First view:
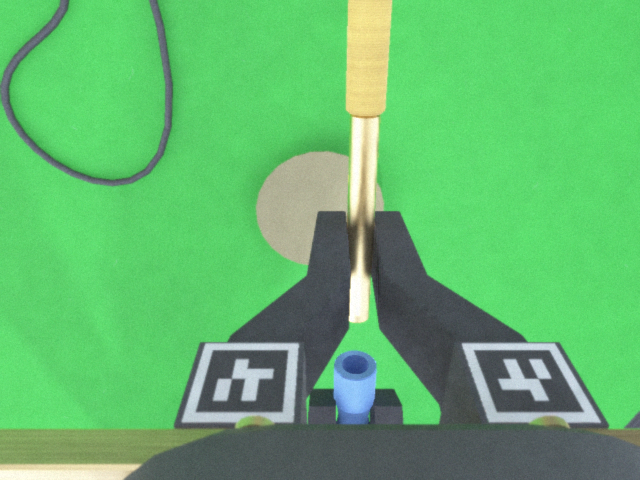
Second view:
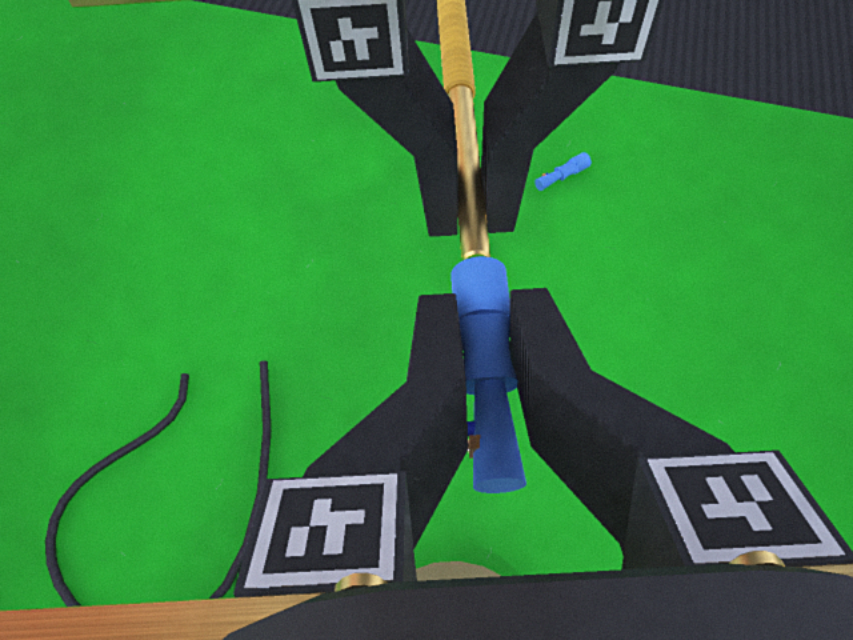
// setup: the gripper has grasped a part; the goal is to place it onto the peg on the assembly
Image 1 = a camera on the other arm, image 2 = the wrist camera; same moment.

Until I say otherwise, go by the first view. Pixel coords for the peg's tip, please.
(356, 316)
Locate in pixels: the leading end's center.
(355, 364)
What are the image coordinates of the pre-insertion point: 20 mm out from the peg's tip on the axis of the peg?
(354, 369)
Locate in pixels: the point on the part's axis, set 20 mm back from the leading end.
(353, 414)
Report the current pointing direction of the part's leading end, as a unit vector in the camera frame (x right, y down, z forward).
[0.00, -0.86, -0.50]
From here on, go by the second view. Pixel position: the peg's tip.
(476, 261)
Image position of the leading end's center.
(478, 272)
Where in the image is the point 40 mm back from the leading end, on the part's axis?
(496, 455)
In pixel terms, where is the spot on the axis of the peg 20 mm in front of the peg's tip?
(484, 336)
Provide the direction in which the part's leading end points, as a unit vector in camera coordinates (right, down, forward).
[-0.05, -0.87, 0.49]
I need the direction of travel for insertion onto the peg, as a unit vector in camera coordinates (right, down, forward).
[-0.05, -0.87, 0.50]
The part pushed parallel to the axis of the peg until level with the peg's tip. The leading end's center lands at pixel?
(474, 237)
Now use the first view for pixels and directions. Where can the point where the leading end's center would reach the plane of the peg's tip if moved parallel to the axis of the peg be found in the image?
(356, 337)
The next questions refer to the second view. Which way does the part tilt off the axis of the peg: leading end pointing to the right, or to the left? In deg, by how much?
0°
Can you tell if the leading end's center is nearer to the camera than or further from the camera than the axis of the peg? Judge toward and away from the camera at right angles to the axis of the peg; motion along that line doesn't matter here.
Nearer
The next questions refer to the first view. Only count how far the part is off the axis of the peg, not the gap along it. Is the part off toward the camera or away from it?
toward
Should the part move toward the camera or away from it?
away
